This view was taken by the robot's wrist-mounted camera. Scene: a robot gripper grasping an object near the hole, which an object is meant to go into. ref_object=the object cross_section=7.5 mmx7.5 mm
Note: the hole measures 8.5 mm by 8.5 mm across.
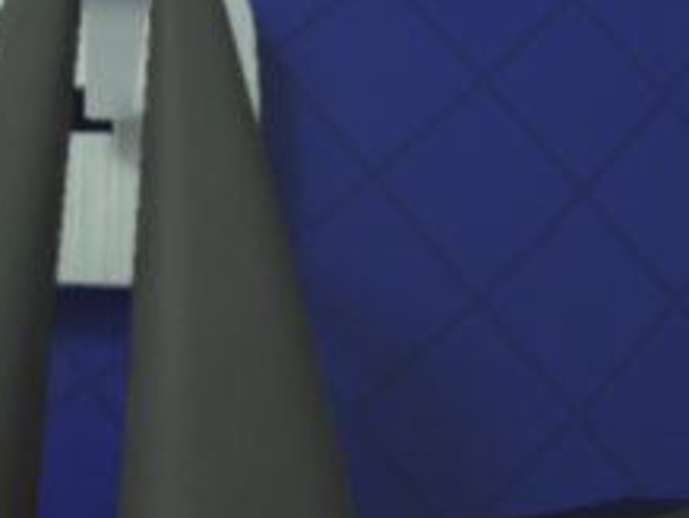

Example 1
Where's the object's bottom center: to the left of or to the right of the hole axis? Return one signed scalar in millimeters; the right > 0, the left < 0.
3.1

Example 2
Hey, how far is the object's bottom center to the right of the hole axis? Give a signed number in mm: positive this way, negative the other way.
3.1
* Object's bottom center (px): [109, 98]
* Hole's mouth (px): [90, 109]
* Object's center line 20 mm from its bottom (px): [112, 53]
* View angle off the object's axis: 19.3 degrees
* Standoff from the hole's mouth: 6.7 mm
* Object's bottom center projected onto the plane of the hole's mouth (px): [108, 110]
